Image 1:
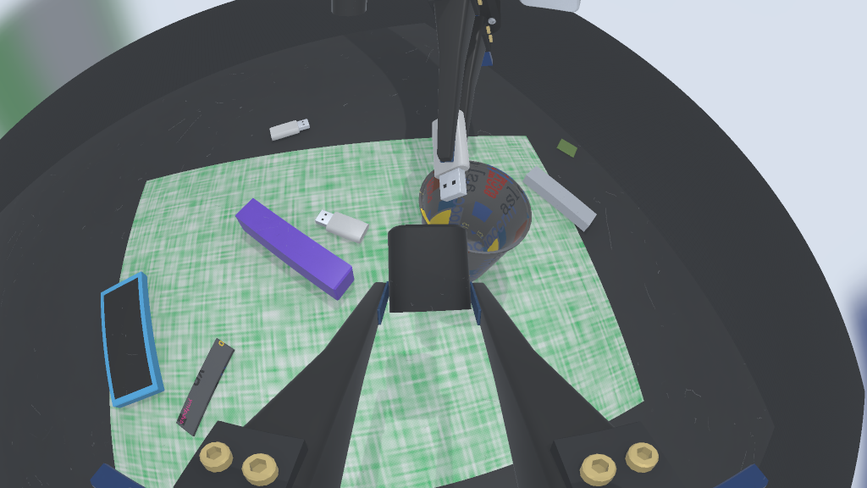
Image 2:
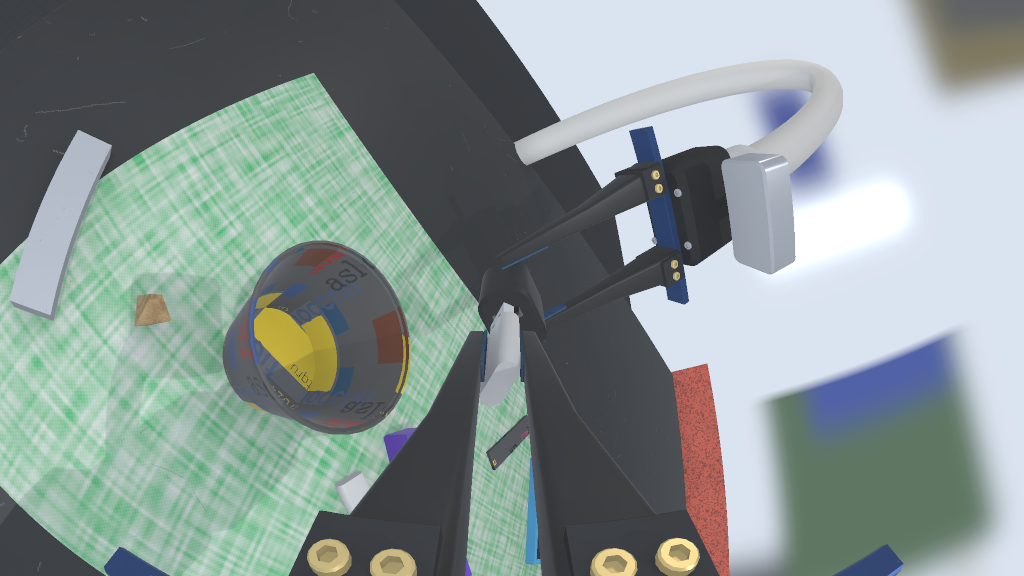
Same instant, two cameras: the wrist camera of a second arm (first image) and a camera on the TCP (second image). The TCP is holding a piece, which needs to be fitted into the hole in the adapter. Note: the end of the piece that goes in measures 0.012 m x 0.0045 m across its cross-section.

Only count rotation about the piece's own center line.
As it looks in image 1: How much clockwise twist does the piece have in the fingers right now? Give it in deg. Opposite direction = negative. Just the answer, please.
-26
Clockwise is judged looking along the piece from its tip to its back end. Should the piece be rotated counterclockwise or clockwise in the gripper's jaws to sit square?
clockwise
